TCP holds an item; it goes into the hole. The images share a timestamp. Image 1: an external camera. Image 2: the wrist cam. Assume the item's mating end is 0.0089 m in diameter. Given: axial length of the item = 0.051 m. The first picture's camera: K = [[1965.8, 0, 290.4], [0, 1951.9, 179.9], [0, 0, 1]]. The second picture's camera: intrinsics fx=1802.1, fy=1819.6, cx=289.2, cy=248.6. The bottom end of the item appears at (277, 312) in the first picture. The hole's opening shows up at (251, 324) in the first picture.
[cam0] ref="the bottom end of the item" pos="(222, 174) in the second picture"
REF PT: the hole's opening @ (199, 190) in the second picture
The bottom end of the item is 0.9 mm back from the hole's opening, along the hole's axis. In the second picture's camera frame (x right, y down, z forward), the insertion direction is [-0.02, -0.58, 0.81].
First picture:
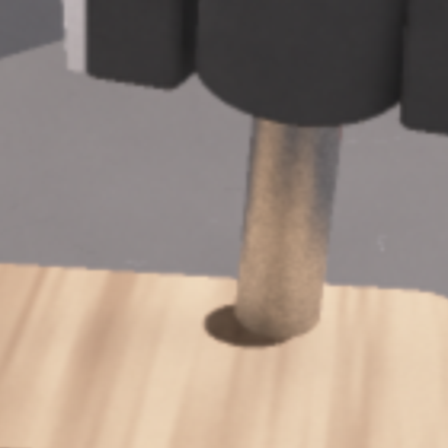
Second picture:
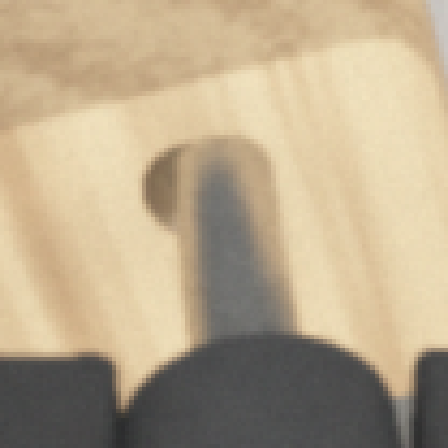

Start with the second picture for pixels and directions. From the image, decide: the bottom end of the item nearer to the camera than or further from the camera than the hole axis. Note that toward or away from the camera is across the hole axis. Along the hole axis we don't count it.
Nearer

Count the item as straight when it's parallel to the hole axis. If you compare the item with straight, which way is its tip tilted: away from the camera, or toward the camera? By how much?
Toward the camera, 7 degrees

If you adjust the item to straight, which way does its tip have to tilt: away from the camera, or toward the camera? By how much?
Away from the camera, 7 degrees
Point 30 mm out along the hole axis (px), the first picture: (261, 52)
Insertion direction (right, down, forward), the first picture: [-0.04, 0.92, 0.40]
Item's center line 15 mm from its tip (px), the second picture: (238, 298)
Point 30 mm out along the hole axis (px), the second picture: (190, 421)
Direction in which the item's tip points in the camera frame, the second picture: [-0.12, -0.68, 0.73]
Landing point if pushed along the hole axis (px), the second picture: (222, 169)
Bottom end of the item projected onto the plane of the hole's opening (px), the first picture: (277, 319)

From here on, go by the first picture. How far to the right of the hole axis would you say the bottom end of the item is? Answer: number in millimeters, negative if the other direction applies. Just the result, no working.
3
